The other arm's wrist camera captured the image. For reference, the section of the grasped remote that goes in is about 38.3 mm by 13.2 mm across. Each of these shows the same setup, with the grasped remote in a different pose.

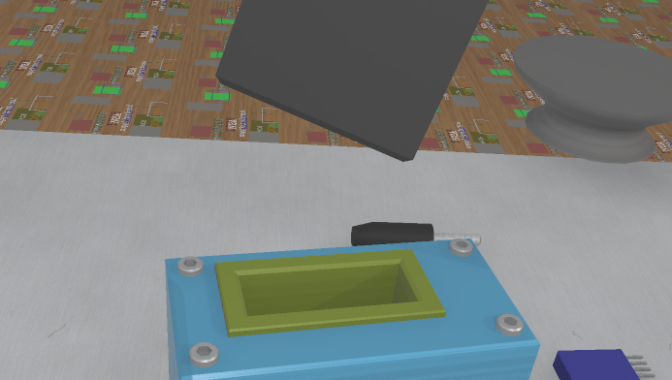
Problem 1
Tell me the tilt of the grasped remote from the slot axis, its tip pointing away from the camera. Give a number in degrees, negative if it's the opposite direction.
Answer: -13
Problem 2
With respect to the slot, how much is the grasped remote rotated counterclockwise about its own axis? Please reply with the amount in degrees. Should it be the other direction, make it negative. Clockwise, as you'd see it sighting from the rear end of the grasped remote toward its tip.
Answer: -21
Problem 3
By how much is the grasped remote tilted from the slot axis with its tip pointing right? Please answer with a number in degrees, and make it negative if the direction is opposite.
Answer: -17
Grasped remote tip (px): [315, 117]
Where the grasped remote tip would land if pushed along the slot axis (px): [298, 306]

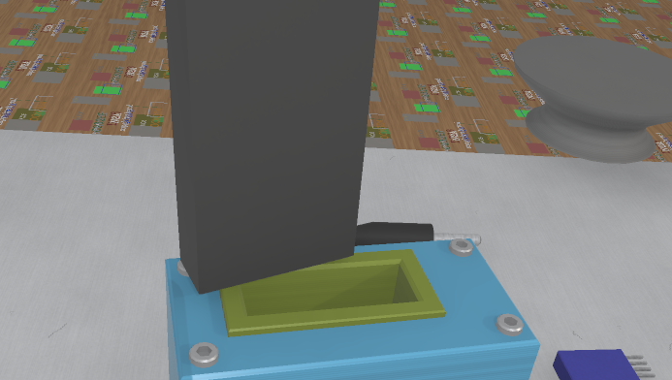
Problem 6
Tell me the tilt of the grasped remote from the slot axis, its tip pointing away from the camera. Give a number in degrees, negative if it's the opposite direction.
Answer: 1
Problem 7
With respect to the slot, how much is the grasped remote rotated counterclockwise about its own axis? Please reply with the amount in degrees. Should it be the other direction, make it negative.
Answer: 13
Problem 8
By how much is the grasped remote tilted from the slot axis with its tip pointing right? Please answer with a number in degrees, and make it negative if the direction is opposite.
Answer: 2
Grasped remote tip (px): [268, 262]
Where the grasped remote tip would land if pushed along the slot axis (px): [268, 266]

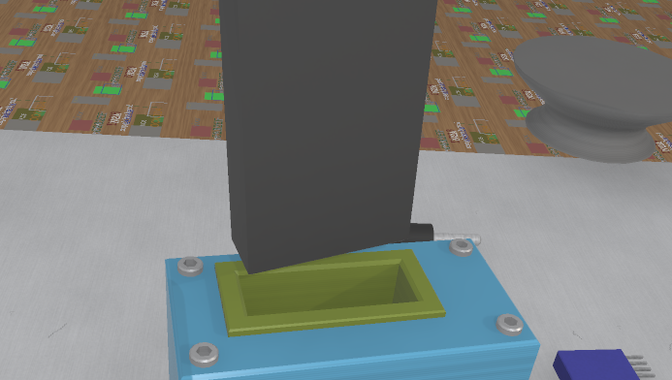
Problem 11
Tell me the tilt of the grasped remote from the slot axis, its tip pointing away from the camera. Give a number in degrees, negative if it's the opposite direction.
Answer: 3
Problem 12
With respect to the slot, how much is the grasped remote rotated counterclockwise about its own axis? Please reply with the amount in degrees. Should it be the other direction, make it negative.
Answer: 8
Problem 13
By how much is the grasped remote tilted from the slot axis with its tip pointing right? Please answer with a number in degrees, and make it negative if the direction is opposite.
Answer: 3
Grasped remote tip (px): [320, 243]
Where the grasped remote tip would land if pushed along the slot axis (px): [317, 271]

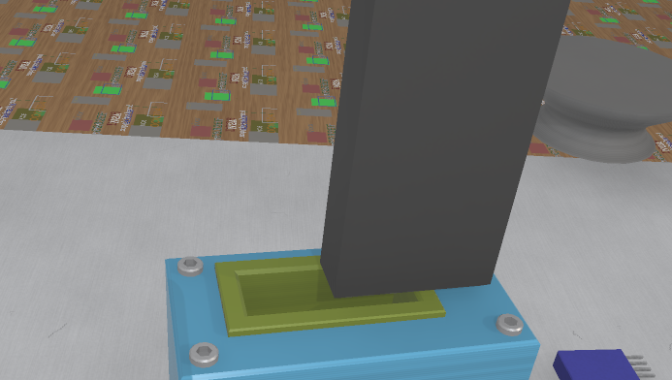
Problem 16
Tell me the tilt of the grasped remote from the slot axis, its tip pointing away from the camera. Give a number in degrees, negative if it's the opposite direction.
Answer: 0
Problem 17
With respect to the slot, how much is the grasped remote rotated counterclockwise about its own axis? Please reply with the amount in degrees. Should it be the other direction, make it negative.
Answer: 1
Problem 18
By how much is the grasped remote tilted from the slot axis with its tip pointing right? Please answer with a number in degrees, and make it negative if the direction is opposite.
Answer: -1
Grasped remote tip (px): [404, 277]
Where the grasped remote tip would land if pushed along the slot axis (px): [403, 278]

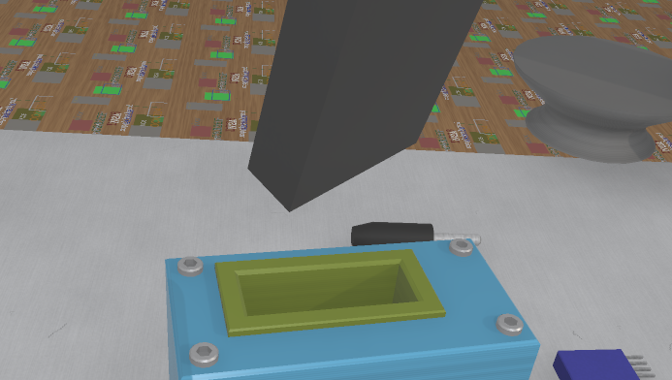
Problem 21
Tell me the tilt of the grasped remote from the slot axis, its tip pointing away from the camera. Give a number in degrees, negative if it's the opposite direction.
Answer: 16
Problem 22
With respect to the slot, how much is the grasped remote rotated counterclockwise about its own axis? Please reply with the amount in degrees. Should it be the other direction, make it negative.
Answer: 32
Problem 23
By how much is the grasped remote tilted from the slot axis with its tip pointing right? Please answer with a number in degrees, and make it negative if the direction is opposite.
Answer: -10
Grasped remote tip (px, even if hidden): [334, 159]
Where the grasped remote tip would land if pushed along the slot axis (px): [322, 270]

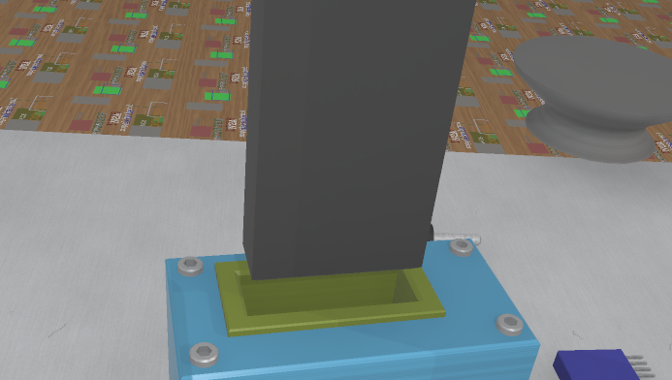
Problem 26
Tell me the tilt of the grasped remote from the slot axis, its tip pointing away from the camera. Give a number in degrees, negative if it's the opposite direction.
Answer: 0
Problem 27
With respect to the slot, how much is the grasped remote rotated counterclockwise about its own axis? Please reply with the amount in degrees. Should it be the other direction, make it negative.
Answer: 0
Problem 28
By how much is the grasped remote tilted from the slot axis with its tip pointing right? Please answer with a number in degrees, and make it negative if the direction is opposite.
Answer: 0
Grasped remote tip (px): [331, 260]
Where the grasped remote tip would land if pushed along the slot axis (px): [328, 285]

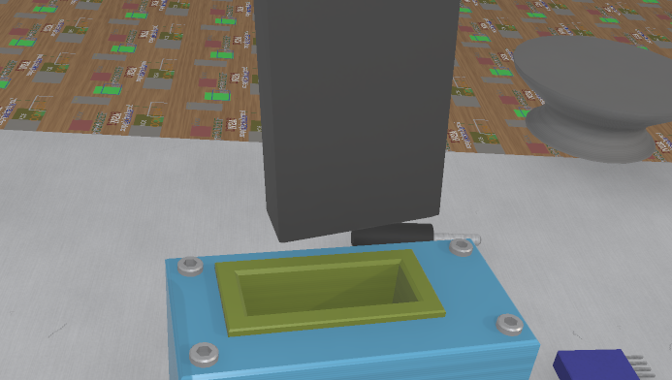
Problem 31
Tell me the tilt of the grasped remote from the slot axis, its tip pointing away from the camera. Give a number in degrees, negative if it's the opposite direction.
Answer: 2
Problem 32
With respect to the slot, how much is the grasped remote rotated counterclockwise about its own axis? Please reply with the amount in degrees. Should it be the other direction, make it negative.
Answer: 3
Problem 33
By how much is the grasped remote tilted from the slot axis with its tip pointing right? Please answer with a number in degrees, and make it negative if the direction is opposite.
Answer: 5
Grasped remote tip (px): [352, 217]
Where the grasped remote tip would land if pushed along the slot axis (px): [347, 255]

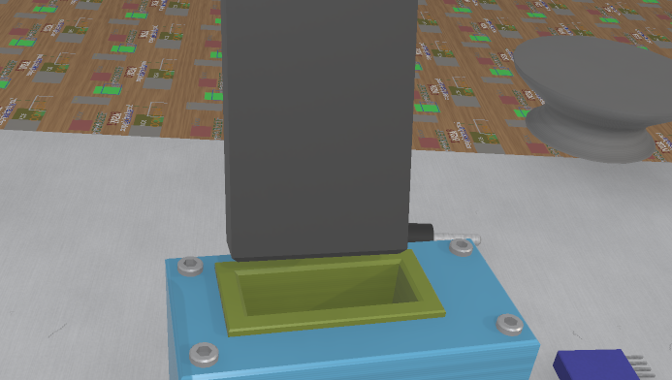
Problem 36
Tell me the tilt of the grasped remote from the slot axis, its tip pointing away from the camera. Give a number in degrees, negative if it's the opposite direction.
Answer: -19
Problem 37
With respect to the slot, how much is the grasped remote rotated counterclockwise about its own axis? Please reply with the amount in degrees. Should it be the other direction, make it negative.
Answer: -3
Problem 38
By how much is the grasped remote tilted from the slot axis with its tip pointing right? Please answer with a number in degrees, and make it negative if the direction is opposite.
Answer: 5
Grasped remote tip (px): [315, 250]
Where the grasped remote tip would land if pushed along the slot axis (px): [311, 286]
